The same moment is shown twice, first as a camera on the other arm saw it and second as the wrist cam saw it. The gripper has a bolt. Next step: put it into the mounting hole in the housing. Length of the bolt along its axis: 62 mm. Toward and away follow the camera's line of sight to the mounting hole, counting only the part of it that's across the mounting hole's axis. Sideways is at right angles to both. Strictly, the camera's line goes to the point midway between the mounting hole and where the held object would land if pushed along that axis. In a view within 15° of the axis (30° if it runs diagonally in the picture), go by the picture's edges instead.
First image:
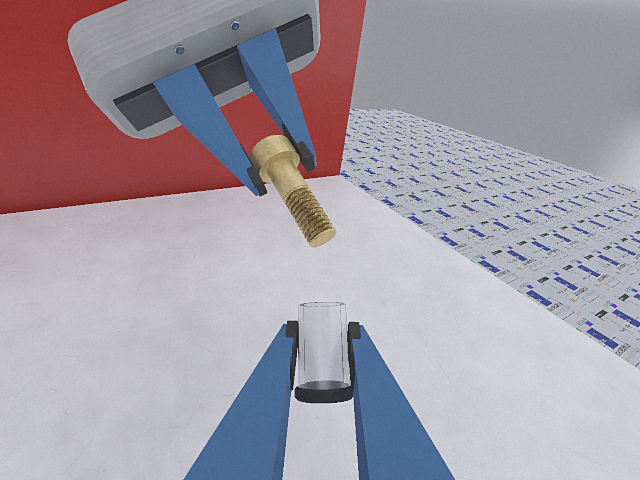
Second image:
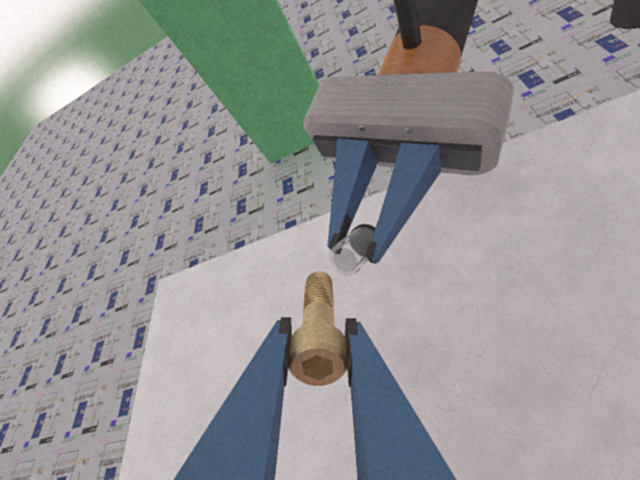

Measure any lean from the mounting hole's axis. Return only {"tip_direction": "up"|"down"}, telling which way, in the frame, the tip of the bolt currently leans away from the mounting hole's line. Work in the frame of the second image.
{"tip_direction": "up"}
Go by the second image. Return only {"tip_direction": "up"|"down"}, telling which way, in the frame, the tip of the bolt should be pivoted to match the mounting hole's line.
{"tip_direction": "down"}
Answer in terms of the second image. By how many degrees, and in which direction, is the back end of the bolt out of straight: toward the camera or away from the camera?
16°, toward the camera
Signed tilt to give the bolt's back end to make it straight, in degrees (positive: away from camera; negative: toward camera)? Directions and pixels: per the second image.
+16°
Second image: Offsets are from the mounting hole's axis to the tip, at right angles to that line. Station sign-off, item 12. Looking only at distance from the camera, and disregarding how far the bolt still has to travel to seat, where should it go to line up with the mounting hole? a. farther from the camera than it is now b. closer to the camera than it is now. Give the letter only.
b
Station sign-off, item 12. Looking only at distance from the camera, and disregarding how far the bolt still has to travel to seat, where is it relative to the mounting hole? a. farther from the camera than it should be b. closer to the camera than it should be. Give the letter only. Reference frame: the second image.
a
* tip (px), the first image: (323,239)
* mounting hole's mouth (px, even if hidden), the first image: (322,304)
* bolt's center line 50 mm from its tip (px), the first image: (278,165)
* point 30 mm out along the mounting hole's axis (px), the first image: (320,243)
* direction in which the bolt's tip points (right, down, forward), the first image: [0.49, 0.81, -0.32]
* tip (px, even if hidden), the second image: (319,282)
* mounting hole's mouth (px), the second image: (344,260)
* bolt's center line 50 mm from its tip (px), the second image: (318,345)
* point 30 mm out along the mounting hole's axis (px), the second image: (323,279)
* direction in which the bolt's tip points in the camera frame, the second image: [0.01, -0.45, 0.89]
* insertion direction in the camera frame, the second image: [0.48, -0.33, 0.81]
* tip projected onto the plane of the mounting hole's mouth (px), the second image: (342,260)
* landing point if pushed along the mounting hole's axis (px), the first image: (325,304)
